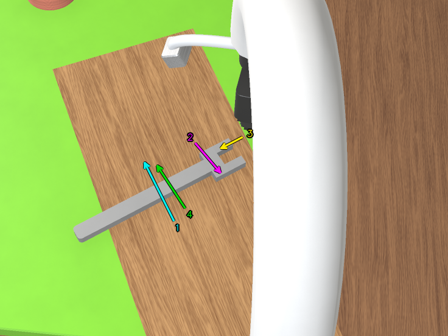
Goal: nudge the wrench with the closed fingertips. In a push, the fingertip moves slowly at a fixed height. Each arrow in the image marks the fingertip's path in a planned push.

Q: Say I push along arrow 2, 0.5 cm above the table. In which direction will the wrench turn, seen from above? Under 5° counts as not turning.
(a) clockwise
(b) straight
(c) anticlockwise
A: a
